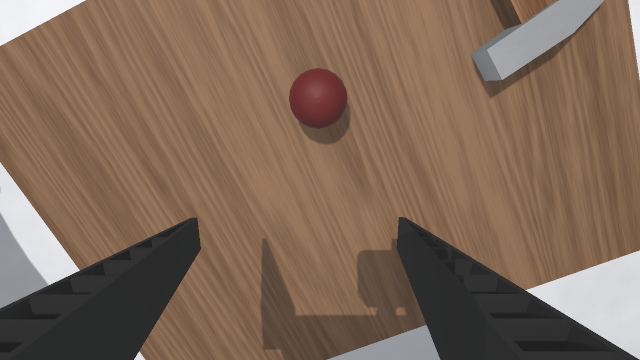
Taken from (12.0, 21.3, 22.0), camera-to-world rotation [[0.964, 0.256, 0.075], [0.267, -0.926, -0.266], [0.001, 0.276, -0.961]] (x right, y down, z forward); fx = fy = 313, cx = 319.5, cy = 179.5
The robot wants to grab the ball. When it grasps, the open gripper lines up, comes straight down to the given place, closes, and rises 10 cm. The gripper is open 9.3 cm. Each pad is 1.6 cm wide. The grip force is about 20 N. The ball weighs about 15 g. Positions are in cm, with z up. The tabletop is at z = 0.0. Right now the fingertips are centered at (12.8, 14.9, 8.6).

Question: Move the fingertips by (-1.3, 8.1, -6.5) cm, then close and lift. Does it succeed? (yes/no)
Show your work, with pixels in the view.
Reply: Open fingertips: (240, 60) and (397, 59)
Their height above the table: 2.1 cm
Way in: clear.
The fingers overlap it by 0.8 cm from their tips.
They only catch its edge, so the first finger pushes it aside.
Answer: no
